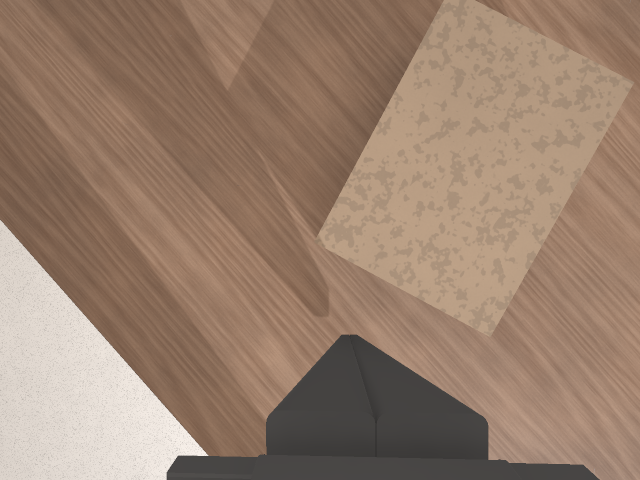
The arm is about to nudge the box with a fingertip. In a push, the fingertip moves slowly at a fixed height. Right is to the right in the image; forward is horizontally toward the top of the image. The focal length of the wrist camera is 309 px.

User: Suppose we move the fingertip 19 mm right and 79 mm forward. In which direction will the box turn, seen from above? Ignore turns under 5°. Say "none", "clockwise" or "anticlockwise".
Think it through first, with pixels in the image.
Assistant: The push goes from [349, 348] to [385, 200].
In the image, it goes mostly up.
The center of mass is at [451, 173]. Projected to the push's height, it's at [443, 177].
The push's line passes left of the center of mass.
Pushing up, left of the center of mass, turns it clockwise.
Answer: clockwise
